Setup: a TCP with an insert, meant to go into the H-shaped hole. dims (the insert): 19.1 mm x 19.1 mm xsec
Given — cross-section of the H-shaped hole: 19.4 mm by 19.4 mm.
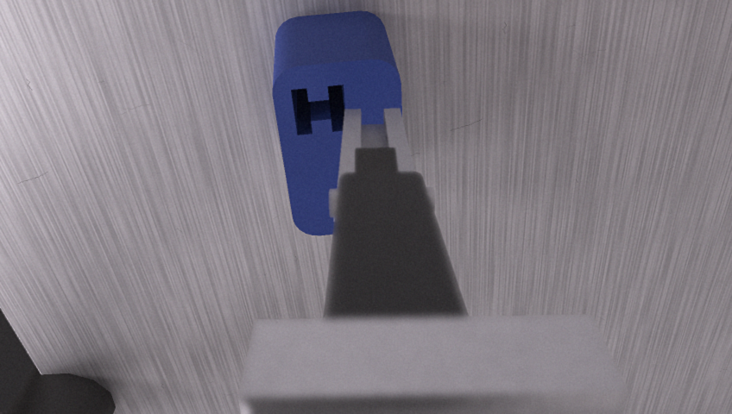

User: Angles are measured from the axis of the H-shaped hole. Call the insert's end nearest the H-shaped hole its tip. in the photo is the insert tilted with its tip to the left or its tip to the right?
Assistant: right

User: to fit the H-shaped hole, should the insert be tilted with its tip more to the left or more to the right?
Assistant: left

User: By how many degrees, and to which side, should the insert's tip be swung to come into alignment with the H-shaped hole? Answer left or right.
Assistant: 3 degrees, left

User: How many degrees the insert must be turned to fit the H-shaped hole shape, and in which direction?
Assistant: 4° counterclockwise

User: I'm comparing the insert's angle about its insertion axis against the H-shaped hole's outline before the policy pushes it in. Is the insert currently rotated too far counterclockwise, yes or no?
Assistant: No.

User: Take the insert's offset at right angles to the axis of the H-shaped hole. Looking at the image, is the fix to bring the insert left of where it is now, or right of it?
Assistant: The fix is to bring it left.

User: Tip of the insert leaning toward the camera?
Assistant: No

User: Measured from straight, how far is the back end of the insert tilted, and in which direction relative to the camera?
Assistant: 15°, toward the camera
